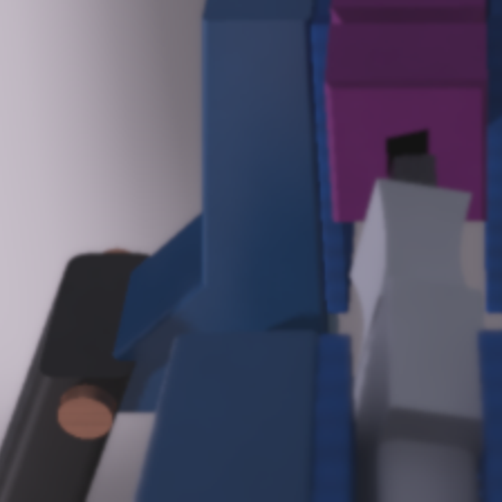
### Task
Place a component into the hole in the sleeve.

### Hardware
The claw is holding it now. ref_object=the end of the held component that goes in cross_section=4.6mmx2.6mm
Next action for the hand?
Tilt the component's back end 2° left and 2° away from the camera, pivoting on its tip. Twist it 14° counterclockwise, as seen from its back end. Move the component 4.1 mm away from the camera. Then push it straight in.
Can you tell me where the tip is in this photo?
(408, 177)
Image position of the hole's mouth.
(407, 156)
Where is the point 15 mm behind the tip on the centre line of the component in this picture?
(413, 346)
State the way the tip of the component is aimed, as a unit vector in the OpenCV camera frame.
[0.00, -0.53, 0.84]
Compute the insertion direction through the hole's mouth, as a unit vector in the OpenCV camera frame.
[0.03, -0.56, 0.82]
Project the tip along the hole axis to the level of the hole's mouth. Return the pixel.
(409, 111)
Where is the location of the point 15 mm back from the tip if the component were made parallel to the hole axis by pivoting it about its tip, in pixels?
(403, 352)
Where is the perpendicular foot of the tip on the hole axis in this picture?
(406, 222)
